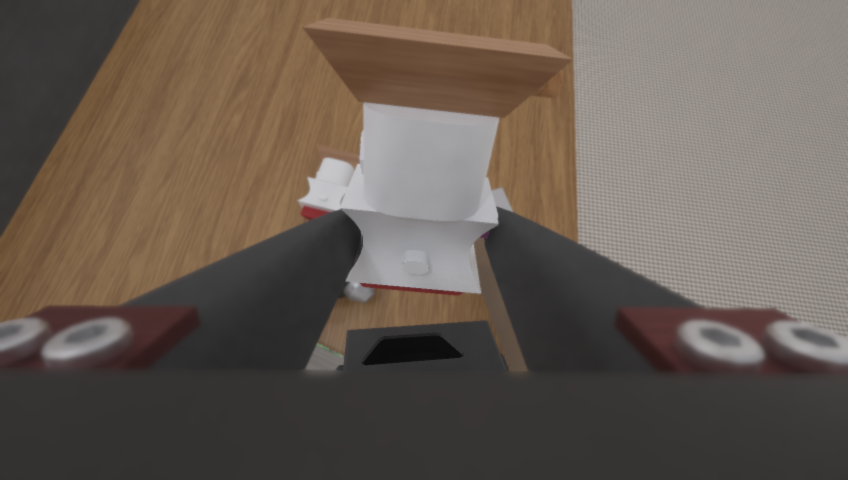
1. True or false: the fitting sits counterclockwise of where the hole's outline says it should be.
False.
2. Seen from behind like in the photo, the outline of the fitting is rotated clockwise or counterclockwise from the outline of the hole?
clockwise
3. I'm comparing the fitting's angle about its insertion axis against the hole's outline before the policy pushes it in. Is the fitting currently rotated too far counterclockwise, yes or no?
No.
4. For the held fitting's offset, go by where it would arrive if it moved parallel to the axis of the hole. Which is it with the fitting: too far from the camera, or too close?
Too far from the camera, 6.1 mm.
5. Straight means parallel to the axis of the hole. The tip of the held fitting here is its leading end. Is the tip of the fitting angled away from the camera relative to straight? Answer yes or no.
yes
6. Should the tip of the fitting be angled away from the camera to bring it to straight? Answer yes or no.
no
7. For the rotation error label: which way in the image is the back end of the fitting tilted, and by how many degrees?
Right, 5°
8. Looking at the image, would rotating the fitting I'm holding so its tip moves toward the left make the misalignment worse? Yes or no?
Yes
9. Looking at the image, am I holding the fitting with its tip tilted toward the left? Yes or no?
Yes
